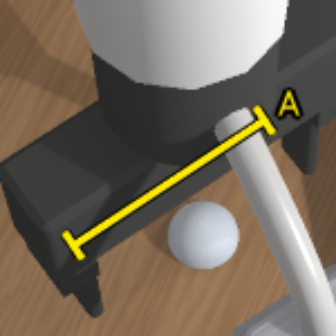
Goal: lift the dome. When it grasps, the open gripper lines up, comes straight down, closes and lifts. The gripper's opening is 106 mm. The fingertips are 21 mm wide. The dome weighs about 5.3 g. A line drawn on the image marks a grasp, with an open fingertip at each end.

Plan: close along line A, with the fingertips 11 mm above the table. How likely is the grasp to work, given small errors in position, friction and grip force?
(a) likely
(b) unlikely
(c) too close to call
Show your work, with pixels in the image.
Open fingertips: (73, 245) and (264, 120)
Way in: clear.
Between the pads: nothing. They close 4 mm to the side of it.
Answer: b
